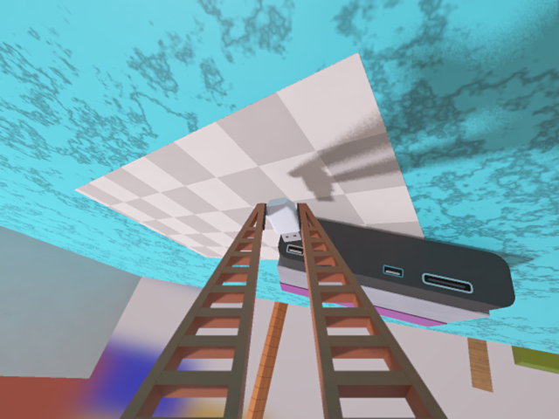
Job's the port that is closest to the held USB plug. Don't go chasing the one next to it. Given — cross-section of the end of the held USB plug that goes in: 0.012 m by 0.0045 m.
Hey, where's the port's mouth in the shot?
(295, 249)
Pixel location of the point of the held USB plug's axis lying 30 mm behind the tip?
(280, 210)
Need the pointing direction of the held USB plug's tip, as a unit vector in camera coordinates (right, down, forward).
[0.28, 0.65, 0.71]
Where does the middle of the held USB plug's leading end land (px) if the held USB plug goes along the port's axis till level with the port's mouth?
(293, 251)
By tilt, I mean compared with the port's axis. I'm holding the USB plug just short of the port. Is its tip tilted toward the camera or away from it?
Toward the camera.
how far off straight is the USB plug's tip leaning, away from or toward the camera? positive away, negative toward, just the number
-13°
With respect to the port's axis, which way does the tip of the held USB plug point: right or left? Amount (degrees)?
right, 13°
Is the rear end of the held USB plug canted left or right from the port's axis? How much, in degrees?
left, 13°
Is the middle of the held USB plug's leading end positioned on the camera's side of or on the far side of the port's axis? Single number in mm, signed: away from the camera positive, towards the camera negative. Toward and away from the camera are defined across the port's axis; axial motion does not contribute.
-1.2
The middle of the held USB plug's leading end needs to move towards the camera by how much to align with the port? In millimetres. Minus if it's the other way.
-1.2
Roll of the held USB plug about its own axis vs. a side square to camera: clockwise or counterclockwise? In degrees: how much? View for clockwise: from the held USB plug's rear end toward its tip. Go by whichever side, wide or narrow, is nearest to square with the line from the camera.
clockwise, 19°
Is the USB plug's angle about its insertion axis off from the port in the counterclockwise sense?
Yes.
